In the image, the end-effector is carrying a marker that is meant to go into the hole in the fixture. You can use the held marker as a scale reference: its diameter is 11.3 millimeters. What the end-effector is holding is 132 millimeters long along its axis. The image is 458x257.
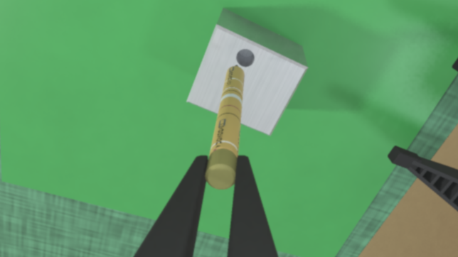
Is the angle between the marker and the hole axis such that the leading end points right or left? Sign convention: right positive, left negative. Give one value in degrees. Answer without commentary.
-1
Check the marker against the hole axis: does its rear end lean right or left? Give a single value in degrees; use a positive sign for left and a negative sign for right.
-1
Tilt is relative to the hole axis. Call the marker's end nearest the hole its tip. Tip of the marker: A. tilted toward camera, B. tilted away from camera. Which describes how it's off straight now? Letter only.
B
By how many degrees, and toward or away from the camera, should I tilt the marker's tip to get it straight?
2 degrees, toward the camera.
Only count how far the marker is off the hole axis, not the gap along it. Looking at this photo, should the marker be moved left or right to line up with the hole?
It should be moved right.
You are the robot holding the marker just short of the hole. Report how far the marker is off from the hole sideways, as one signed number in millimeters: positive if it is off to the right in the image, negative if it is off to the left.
-5 mm
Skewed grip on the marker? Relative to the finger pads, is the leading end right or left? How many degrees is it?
Left, 1 degree
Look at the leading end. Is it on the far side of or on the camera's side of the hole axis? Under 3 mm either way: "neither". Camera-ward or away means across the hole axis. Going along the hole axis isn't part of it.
neither
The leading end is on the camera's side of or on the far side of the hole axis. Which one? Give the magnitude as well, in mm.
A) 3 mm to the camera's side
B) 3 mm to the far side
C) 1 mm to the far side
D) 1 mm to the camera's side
C
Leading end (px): [236, 65]
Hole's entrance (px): [245, 58]
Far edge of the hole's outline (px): [244, 66]
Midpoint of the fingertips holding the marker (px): [223, 161]
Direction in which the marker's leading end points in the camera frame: [-0.02, -0.54, 0.84]
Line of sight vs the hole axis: 19 degrees
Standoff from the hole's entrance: 14 mm
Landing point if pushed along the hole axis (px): [237, 58]
